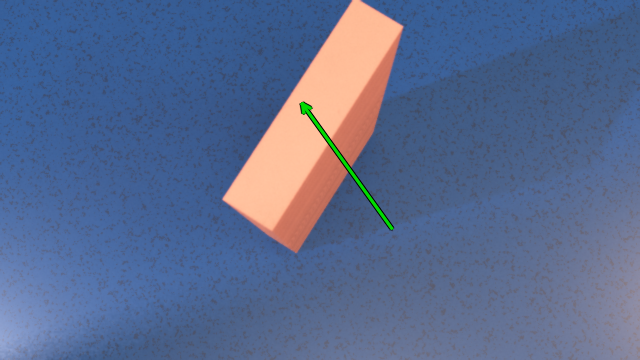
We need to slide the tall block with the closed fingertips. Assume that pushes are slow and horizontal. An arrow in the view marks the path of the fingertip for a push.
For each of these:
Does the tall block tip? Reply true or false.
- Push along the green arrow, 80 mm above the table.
true
